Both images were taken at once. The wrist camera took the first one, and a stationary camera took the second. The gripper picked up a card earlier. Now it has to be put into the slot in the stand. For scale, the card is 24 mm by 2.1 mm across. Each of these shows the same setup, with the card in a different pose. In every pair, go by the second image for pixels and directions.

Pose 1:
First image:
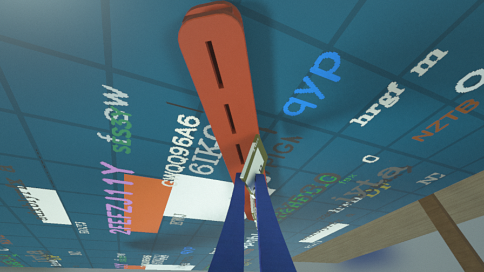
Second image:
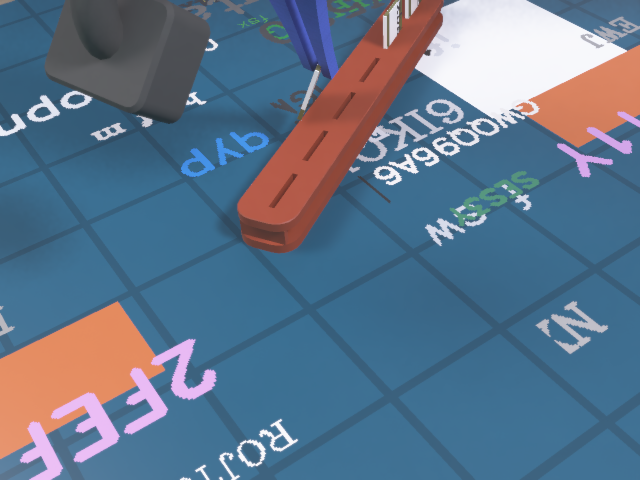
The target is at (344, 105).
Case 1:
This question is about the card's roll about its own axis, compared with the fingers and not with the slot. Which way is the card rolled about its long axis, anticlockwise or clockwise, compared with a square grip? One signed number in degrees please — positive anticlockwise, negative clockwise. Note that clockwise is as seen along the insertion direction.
23
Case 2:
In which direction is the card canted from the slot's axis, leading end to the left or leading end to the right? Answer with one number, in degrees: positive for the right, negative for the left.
-19
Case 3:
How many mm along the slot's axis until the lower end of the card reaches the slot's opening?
3 mm

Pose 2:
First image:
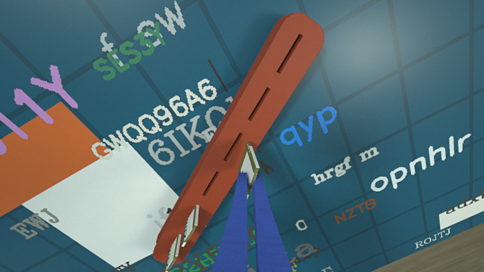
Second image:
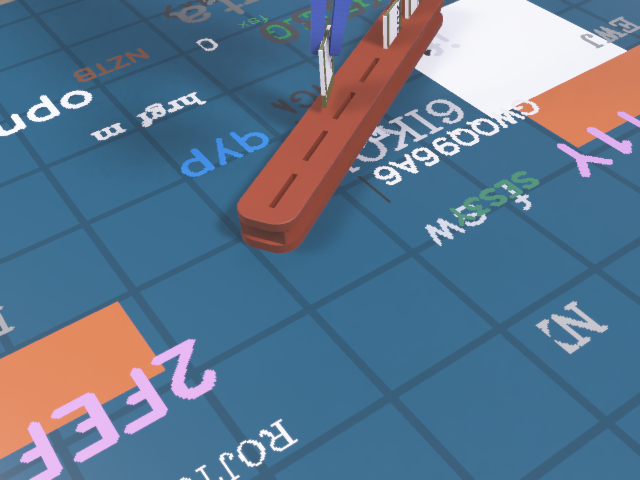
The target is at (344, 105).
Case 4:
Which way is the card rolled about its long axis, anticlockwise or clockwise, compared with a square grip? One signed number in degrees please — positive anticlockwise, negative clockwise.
-13
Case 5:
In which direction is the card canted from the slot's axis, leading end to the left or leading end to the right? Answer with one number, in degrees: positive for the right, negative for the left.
0
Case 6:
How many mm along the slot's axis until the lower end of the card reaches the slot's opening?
4 mm
